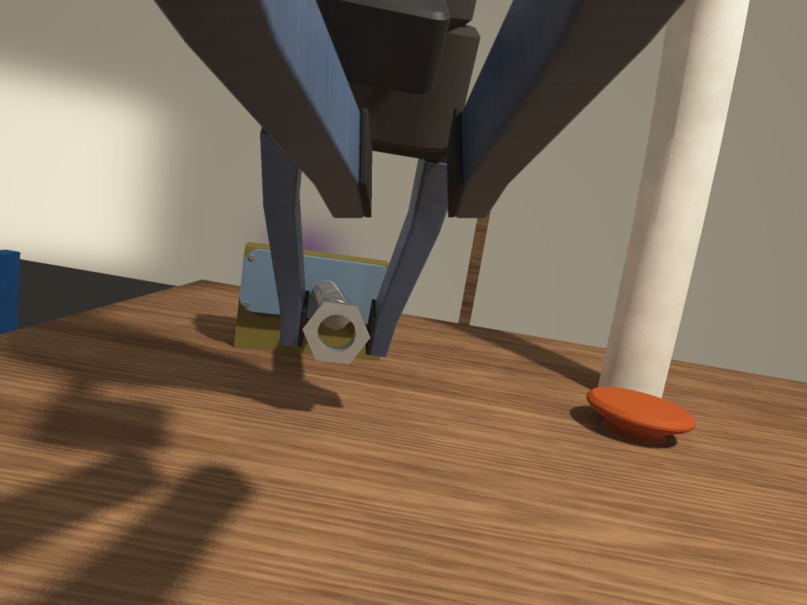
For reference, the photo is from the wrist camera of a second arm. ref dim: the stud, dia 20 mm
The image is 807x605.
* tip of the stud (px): [335, 315]
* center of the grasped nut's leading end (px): [336, 329]
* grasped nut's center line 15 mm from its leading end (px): [336, 333]
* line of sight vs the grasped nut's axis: 7°
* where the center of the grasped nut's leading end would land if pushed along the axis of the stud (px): [331, 317]

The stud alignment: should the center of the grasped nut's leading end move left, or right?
right

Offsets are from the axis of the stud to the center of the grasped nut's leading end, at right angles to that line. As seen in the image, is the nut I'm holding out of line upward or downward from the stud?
downward

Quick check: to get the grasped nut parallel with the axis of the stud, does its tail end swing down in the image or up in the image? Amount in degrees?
down, 7°
